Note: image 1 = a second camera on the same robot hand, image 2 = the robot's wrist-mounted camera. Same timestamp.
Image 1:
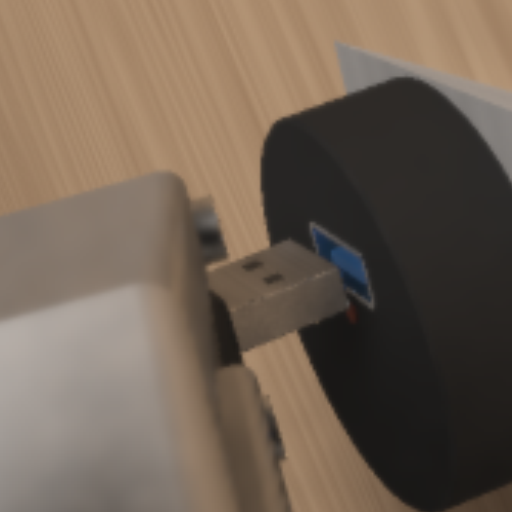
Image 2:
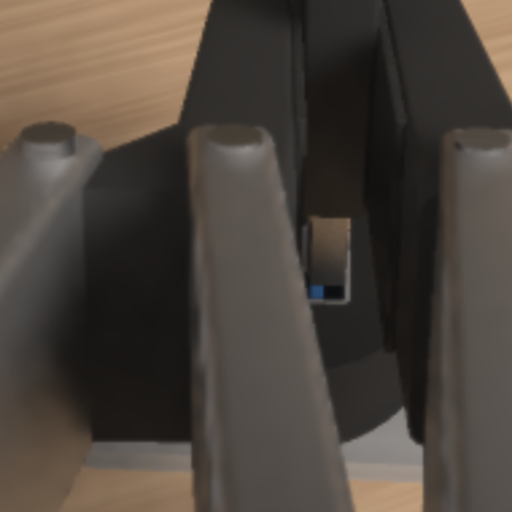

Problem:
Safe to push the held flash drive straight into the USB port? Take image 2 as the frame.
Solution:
Yes. It's lined up and straight, so slide it straight in.
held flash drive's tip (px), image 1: [320, 272]
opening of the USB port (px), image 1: [341, 264]
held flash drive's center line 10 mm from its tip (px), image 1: [229, 309]
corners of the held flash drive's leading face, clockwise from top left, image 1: [290, 237], [340, 265], [352, 309], [302, 278]
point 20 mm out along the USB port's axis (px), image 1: [155, 334]
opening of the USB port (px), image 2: [325, 263]
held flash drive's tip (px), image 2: [326, 250]
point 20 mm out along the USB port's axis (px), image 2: [332, 136]
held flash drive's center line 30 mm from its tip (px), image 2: [335, 54]
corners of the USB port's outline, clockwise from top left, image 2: [306, 228], [344, 230], [345, 300], [304, 299]
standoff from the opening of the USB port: 2.3 mm
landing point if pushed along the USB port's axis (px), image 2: [325, 264]
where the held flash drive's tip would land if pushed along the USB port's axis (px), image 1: [341, 264]
